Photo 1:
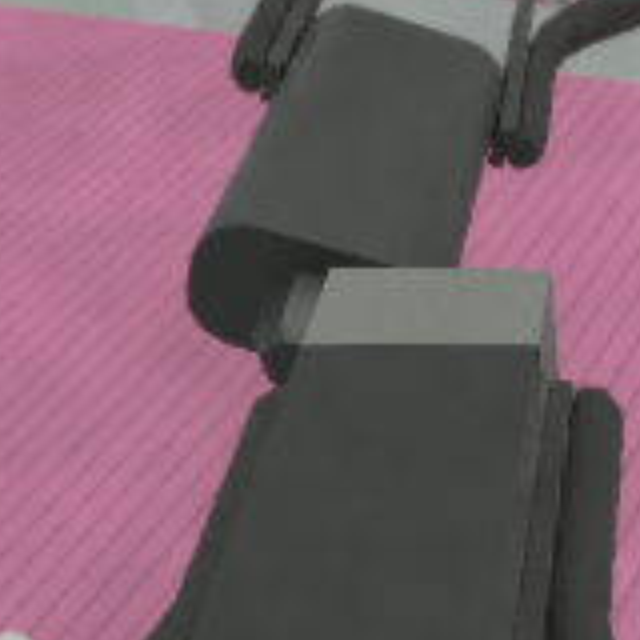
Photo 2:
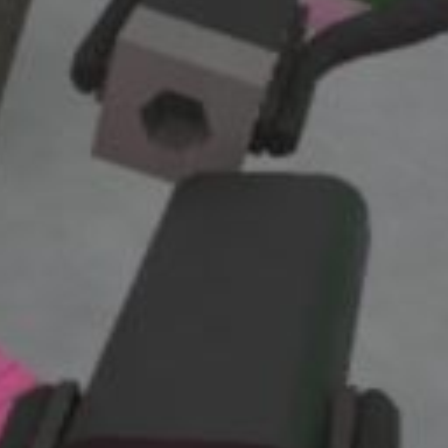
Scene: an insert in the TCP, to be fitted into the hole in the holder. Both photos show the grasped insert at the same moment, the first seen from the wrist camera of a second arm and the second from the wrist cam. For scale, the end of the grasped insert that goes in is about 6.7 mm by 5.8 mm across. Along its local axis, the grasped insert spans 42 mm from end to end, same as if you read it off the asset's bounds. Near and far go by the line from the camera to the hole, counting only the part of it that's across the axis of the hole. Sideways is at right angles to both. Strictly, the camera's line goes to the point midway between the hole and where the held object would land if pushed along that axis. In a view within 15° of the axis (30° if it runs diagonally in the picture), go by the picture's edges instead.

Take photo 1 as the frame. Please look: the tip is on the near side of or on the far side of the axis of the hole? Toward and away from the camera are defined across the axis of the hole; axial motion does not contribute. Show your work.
Photo 1: tip at (293, 367), hole at (451, 349)
Photo 2: tip at (280, 189), hole at (175, 123)
Let g be the gap along the axis, d the offset away from photo 1's camera, and s the offset to the right in photo 1
s ≈ -9.7 mm
In photo 1 it looks -3.6 mm out along the axis: 0.65 g - 0.76 d - 0.06 s = -3.6
In photo 2 it looks 1.3 mm out along the axis: 0.51 g + 0.75 d + 0.43 s = 1.3
Solving: g = 1.2 mm, d = 6.5 mm
Answer: Far side
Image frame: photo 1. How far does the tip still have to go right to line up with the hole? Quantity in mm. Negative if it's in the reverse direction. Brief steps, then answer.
Tip at (293, 367), hole at (451, 349)
Gap along the axis ≈ 1.1 mm
Pushed straight in, it lands at (289, 378)
Its miss has a component of 146.1 px left
Scale that way ≈ 15.14 px/mm
Offset = 146.1 / 15.14 = 9.6 mm
Answer: +9.6
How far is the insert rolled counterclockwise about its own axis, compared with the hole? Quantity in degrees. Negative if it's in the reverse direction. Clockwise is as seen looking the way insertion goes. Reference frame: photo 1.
+20
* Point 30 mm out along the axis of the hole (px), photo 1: (505, 122)
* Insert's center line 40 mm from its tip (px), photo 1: (398, 86)
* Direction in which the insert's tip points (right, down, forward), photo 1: [-0.04, 0.59, -0.81]
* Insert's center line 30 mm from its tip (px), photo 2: (221, 389)
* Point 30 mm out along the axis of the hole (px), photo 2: (87, 308)
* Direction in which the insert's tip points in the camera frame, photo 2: [0.09, -0.57, 0.82]
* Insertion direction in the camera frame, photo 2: [0.09, -0.57, 0.82]
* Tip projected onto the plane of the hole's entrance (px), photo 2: (282, 183)
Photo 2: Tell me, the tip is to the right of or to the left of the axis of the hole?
Right
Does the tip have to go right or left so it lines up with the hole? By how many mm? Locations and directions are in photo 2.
Left, 11.5 mm
